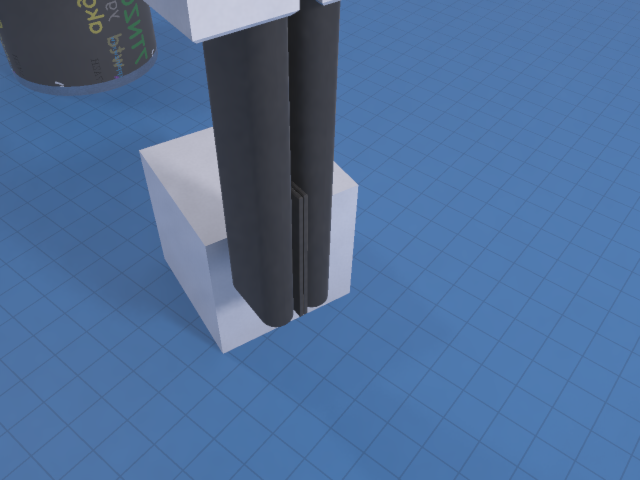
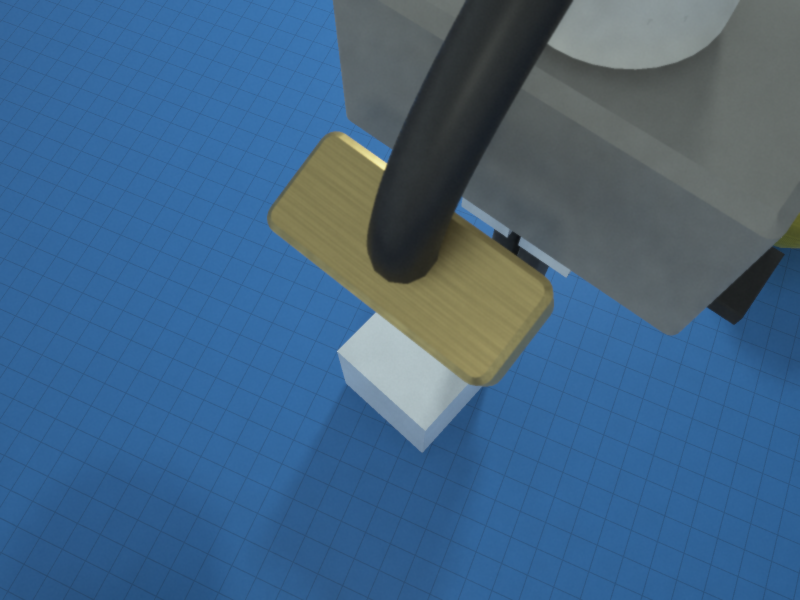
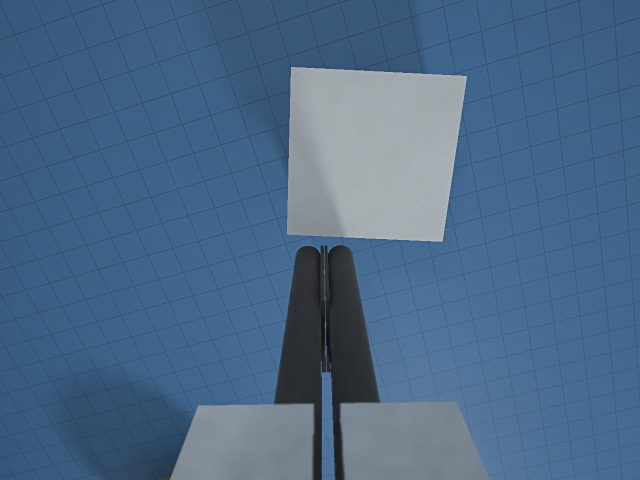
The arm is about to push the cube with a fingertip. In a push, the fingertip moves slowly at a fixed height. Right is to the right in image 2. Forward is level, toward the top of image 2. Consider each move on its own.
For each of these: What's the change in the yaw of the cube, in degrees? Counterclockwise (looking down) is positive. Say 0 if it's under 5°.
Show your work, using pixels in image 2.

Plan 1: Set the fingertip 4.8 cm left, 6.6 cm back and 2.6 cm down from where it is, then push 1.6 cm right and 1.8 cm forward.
Center of mass: (419, 365)
Path: (391, 470) to (429, 429)
Looking along the push, its line passes 2.1 cm right of the center of mass.
Pushing on the right turns it counterclockwise.
Answer: 20

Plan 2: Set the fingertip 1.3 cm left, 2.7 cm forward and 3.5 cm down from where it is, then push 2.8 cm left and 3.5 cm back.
Center of mass: (419, 365)
Path: (463, 280) to (406, 349)
Looking along the push, its line passes 1.3 cm right of the center of mass.
Pushing on the right turns it counterclockwise.
Answer: 25

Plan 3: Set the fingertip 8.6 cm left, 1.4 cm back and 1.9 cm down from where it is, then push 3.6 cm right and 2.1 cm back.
Center of mass: (419, 365)
Path: (306, 349) to (386, 394)
Looking along the push, its line passes 1.8 cm right of the center of mass.
Pushing on the right turns it counterclockwise.
Answer: 32
